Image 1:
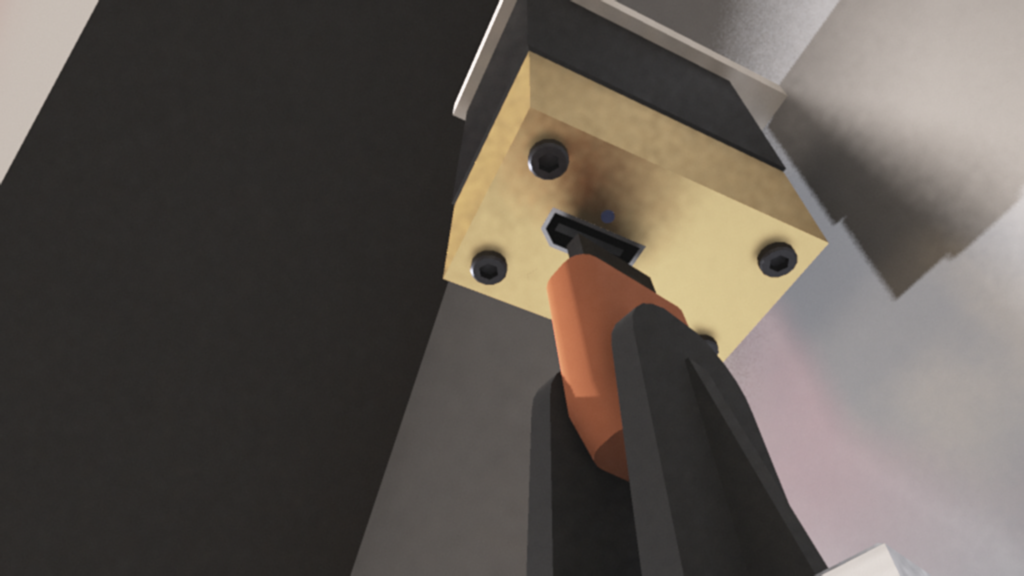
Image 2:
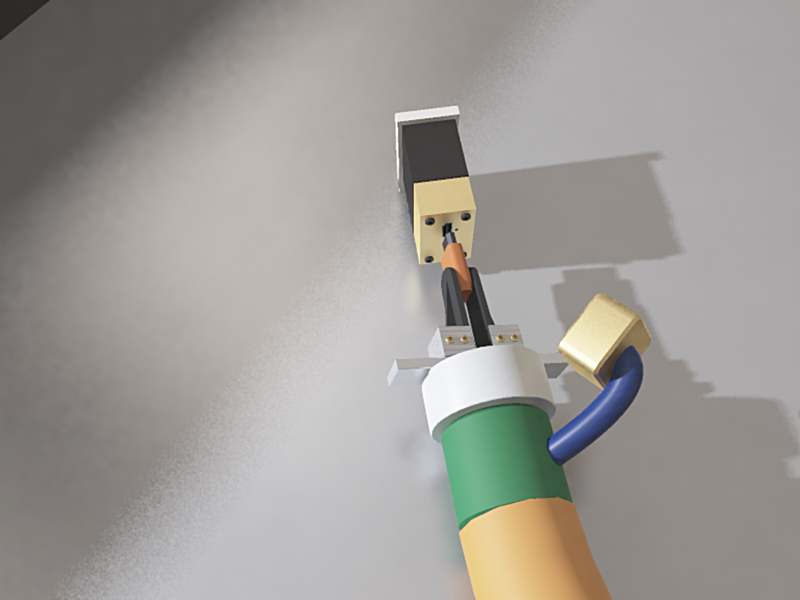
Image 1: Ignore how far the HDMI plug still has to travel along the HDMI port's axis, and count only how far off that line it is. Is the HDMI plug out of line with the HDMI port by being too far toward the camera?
No
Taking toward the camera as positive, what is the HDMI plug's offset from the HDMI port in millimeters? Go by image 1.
-1.8 mm
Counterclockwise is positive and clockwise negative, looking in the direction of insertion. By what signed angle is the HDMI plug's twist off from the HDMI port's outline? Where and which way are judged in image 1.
-11°
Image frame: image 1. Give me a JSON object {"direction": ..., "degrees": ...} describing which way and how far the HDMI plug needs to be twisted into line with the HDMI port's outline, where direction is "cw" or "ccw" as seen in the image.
{"direction": "ccw", "degrees": 11}
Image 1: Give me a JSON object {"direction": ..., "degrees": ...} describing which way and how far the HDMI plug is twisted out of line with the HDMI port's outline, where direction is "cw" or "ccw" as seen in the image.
{"direction": "cw", "degrees": 11}
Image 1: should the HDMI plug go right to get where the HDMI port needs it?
no
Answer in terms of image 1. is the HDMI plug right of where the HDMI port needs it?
yes
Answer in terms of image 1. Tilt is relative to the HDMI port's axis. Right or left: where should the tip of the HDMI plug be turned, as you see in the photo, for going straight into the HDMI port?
right
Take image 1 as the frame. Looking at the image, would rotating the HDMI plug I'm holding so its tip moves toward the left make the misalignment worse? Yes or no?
Yes
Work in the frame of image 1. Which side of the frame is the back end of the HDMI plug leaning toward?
Right
